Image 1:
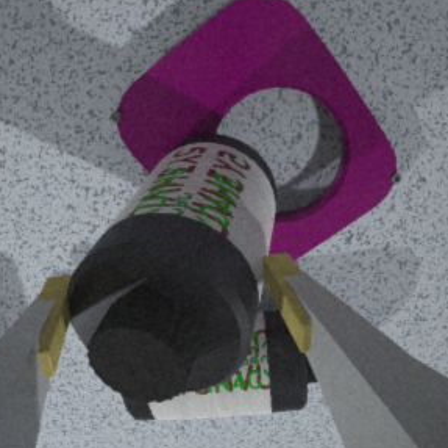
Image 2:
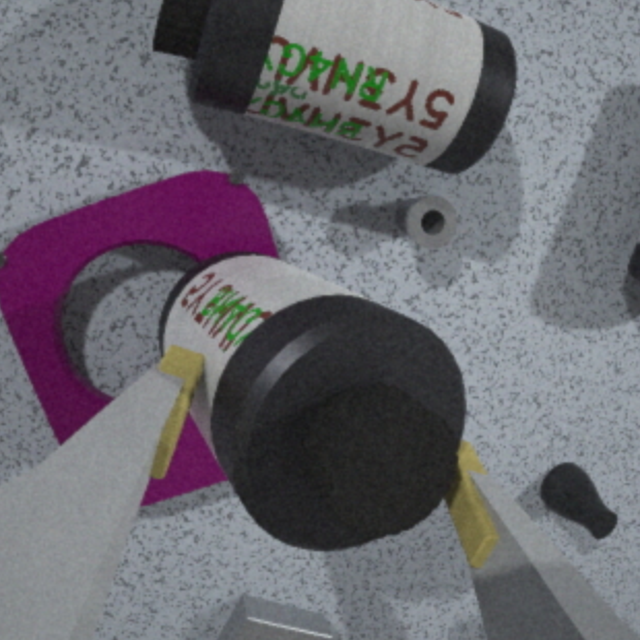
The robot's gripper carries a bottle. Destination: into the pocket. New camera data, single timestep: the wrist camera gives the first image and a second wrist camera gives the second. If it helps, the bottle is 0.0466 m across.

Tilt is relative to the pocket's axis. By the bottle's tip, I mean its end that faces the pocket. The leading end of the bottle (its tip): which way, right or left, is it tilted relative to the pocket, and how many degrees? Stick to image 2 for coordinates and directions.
Left, 11°

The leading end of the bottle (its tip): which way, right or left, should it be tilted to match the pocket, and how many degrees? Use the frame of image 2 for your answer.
Right, 11°

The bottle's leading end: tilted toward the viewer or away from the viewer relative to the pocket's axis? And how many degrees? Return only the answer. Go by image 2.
Away, 1°

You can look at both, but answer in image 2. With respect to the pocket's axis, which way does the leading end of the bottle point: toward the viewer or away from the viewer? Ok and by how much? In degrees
Away, 1°

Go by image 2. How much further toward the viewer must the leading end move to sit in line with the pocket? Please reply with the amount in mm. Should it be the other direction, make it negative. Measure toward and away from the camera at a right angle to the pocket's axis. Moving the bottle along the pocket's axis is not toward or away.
-1.1

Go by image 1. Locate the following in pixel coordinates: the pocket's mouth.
(280, 156)

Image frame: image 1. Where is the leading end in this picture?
(216, 191)

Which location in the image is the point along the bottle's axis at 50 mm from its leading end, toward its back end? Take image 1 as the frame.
(183, 263)

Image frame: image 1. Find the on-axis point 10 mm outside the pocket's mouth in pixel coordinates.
(283, 163)

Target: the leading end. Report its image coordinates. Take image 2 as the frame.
(236, 329)

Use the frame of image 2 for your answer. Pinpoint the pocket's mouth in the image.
(143, 332)

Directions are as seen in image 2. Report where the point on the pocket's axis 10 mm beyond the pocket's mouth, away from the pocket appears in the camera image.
(141, 342)

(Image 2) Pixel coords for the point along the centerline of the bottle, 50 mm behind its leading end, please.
(300, 387)

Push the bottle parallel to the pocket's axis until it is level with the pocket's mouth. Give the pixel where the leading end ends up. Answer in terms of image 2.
(234, 322)

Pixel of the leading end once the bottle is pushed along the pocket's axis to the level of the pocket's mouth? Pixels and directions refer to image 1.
(216, 184)
